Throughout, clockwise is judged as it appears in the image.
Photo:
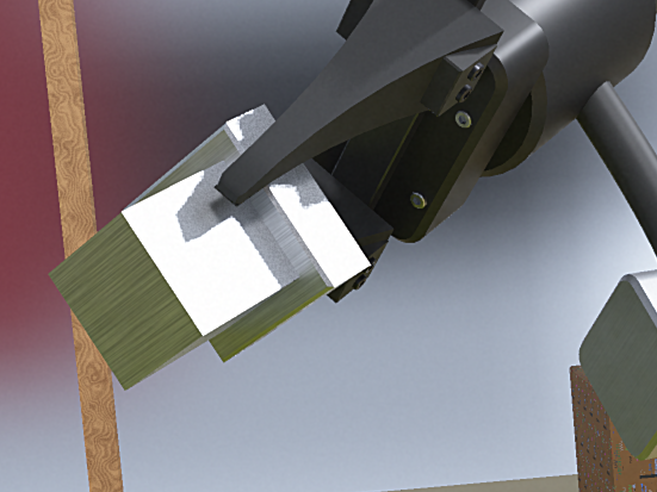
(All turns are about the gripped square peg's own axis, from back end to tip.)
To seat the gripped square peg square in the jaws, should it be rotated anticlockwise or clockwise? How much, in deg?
18° anticlockwise
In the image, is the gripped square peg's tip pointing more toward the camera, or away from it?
toward
